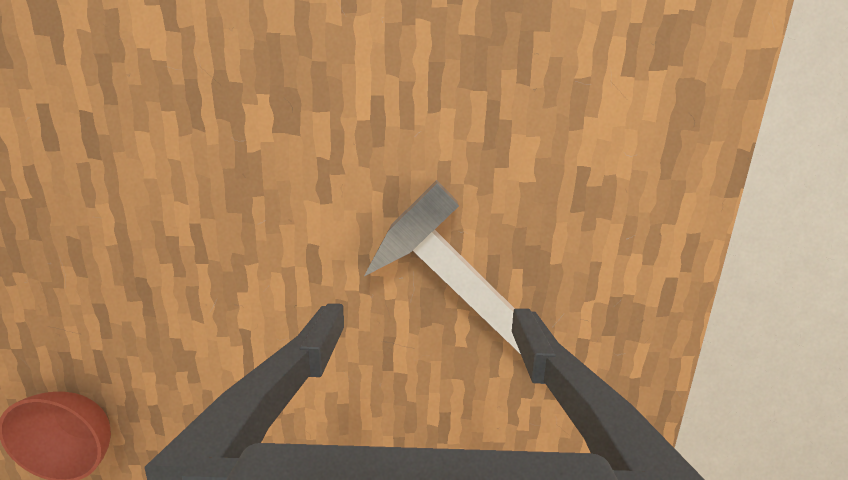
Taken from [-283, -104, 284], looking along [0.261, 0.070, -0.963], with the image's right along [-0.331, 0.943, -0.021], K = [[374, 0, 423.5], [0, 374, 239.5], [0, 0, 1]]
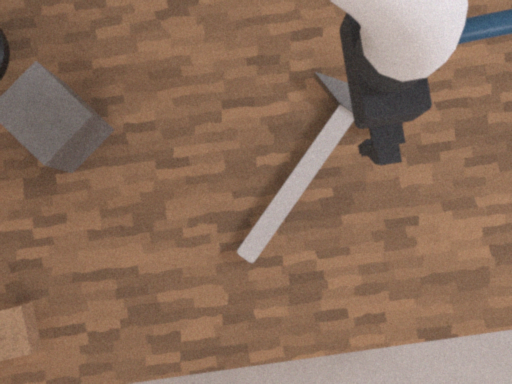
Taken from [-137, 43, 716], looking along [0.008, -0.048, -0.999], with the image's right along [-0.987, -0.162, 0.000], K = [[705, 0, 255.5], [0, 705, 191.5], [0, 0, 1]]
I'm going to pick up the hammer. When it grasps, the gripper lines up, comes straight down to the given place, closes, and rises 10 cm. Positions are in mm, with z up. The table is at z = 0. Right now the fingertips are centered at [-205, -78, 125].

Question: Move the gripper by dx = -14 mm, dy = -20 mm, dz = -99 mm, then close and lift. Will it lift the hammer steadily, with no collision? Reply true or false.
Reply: false

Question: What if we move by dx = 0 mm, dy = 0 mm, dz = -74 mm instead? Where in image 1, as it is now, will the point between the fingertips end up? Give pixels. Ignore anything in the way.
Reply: [429, 265]

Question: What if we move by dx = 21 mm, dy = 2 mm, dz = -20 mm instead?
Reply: [418, 335]

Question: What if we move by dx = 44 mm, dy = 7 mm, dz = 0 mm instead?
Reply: [412, 397]

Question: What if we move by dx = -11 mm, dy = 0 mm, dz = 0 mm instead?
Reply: [435, 297]

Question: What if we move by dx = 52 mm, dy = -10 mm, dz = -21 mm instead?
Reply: [379, 374]

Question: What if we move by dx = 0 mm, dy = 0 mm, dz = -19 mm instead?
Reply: [428, 301]

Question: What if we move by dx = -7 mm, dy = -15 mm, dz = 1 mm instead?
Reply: [403, 296]

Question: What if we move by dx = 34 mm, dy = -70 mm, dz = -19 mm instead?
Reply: [281, 315]
